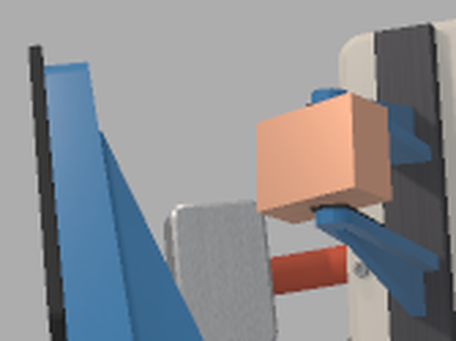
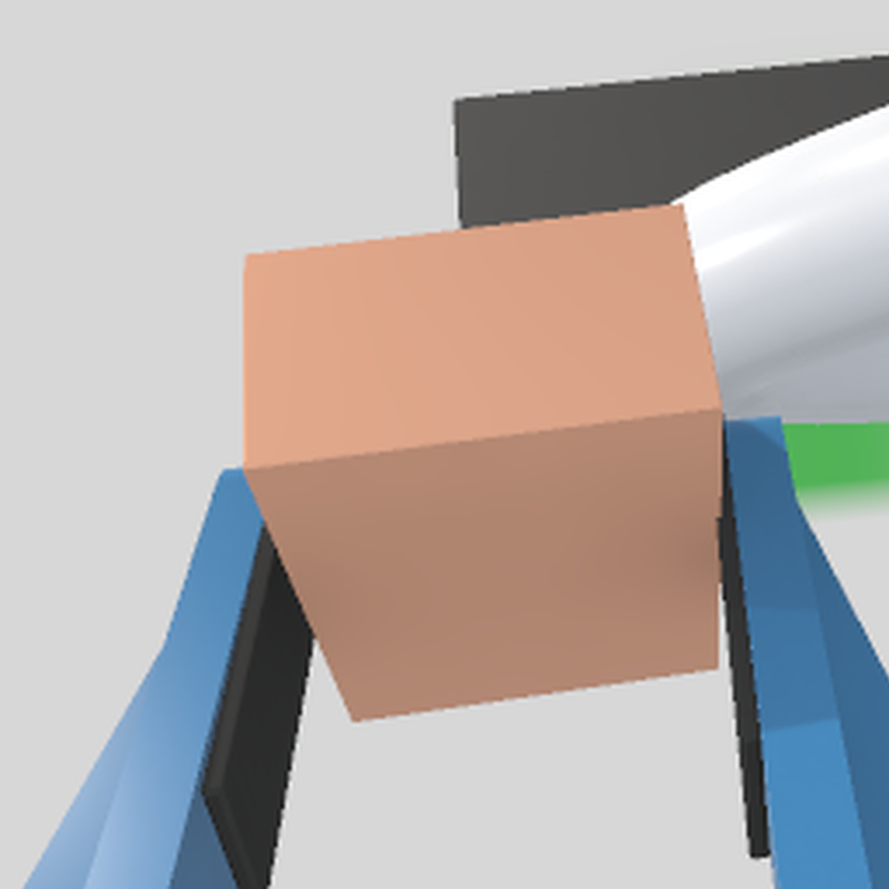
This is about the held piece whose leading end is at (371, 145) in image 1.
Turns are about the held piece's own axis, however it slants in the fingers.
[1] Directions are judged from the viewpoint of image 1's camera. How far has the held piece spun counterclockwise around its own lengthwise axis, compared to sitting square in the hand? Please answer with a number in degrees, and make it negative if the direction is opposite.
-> -4
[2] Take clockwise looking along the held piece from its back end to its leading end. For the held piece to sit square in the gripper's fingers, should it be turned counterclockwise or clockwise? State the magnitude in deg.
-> clockwise, 4°
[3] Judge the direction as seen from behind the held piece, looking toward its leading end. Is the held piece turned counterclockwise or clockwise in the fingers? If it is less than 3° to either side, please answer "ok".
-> counterclockwise
